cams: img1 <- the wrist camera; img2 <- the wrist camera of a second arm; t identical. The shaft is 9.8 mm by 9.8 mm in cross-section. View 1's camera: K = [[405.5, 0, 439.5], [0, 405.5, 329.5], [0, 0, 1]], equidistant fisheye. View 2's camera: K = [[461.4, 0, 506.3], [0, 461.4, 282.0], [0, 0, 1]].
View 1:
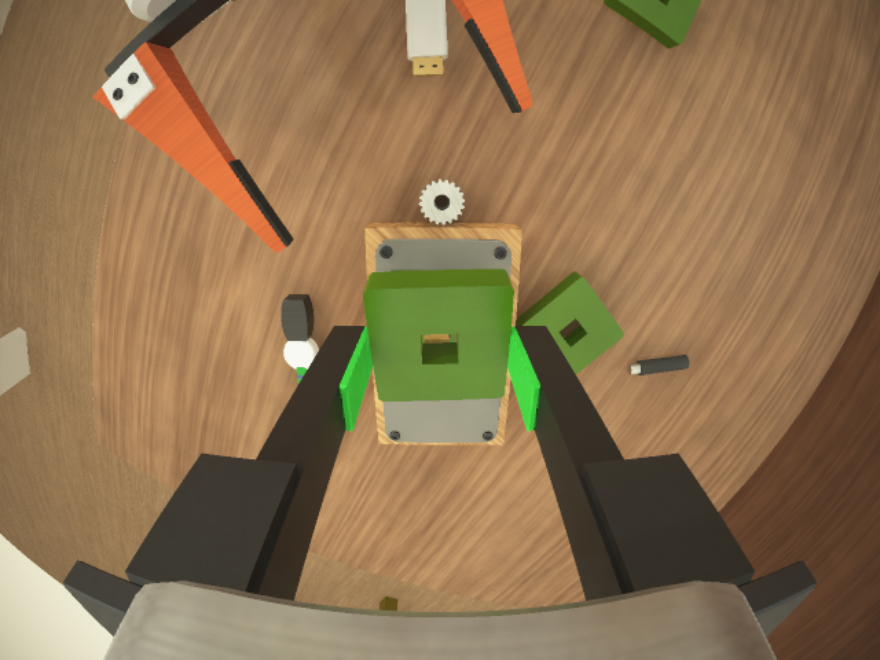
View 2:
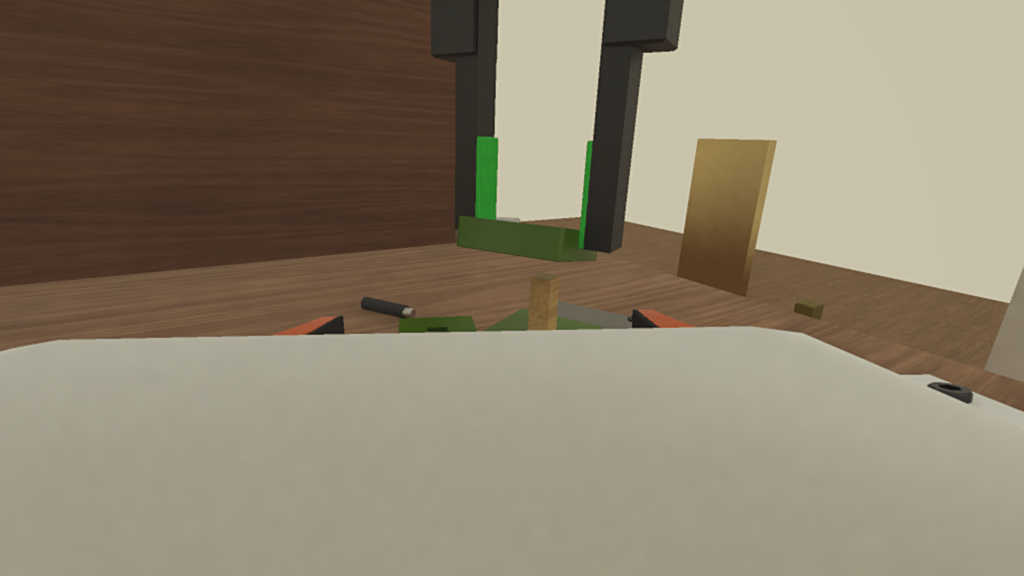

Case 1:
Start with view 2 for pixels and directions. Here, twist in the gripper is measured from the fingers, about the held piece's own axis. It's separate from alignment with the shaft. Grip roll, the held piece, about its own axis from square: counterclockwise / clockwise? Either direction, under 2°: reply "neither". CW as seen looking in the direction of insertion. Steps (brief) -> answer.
Across its leading end, its midline runs from (483, 246) to (580, 261)
Square in the fingers, that would run from (484, 246) to (580, 261)
So it's rolled about 1° counterclockwise
Answer: neither
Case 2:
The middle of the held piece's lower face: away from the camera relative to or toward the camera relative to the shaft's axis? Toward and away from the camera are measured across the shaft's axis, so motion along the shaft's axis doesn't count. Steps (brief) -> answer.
View 2: leading end at (529, 253), shaft at (545, 275)
View 1: leading end at (439, 328), shaft at (436, 351)
Let g be the gap along the axis, d the offset away from view 2's camera, and s the offset to the right in view 2
s ≈ -7.5 mm
In view 2 it looks 8.8 mm out along the axis: 0.96 g + 0.28 d + 0.01 s = 8.8
In view 1 it looks -7.8 mm out along the axis: 0.43 g + 0.8 d + 0.41 s = -7.8
Solving: g = 13.0 mm, d = -12.9 mm
Answer: toward
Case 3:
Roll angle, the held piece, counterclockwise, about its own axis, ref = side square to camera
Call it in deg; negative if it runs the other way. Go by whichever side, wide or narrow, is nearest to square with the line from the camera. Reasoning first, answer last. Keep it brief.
Across its leading end, its midline runs from (483, 246) to (580, 261)
Square to the camera, that would run from (475, 247) to (583, 260)
So it's rolled about 25° clockwise
Answer: -25
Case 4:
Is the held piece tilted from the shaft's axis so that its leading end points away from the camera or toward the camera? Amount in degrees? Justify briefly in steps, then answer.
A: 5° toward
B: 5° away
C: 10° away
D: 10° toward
If it were straight, the held piece would be seen about 77° from end-on
It's seen about 87° from end-on
Its rear end leans 87 - 77 = 10° away from the camera, so its leading end points toward the camera
Answer: D
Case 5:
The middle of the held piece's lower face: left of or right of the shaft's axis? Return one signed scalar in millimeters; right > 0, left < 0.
-7.5
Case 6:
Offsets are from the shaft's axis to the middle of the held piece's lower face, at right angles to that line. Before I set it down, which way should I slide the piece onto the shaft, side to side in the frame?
Right
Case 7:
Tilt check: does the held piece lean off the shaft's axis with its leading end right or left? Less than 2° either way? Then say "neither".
left
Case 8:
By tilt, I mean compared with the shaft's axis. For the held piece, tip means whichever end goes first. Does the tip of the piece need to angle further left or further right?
Further right
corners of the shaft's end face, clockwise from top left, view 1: (423, 339), (449, 339), (448, 362), (424, 362)
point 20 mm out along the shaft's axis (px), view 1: (436, 376)
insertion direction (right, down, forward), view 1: [0.00, -0.39, 0.92]
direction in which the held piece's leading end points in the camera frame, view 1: [-0.02, -0.55, 0.83]
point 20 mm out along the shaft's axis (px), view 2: (548, 232)
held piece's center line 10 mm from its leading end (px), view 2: (532, 229)
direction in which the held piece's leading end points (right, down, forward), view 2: [-0.12, 0.99, 0.12]
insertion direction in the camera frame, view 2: [-0.04, 0.95, 0.29]
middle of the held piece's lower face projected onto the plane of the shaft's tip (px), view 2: (527, 283)
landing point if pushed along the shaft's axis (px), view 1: (439, 315)
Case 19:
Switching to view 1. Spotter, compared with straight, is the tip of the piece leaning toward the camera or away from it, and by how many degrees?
Toward the camera, 11°
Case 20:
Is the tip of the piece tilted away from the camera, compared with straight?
No
